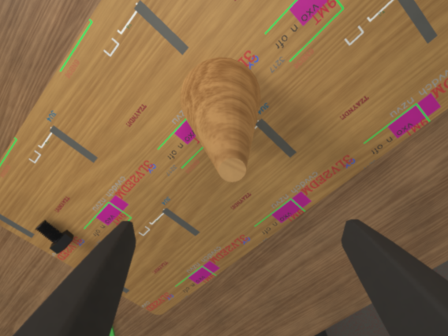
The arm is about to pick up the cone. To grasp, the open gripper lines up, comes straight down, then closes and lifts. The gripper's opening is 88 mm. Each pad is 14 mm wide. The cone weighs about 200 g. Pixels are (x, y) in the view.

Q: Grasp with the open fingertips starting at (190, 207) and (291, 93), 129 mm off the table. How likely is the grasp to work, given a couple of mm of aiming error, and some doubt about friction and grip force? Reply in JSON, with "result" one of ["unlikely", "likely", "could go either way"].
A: {"result": "likely"}
